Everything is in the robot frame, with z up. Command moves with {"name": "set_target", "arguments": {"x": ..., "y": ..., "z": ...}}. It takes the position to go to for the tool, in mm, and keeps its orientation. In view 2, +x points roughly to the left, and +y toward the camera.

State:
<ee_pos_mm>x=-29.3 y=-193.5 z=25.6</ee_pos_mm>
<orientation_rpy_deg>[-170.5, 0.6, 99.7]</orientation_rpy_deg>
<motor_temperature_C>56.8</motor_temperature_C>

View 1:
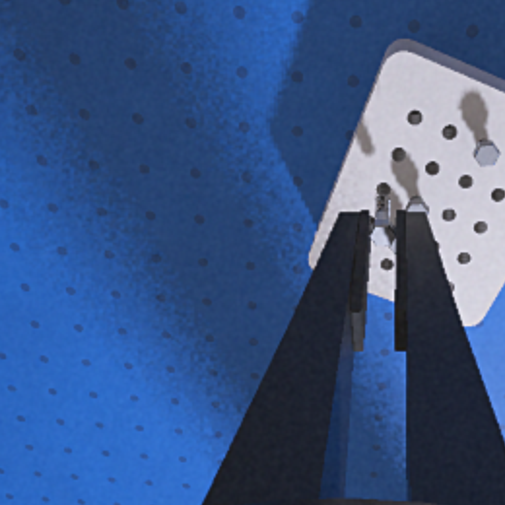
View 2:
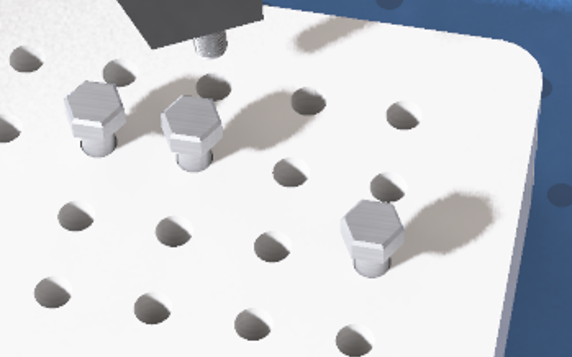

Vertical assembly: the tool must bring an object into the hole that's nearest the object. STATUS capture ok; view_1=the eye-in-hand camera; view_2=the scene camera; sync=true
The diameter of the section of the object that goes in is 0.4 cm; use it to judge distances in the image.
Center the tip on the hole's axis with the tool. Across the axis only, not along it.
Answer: {"name": "set_target", "arguments": {"x": -29.3, "y": -193.6, "z": 25.6}}
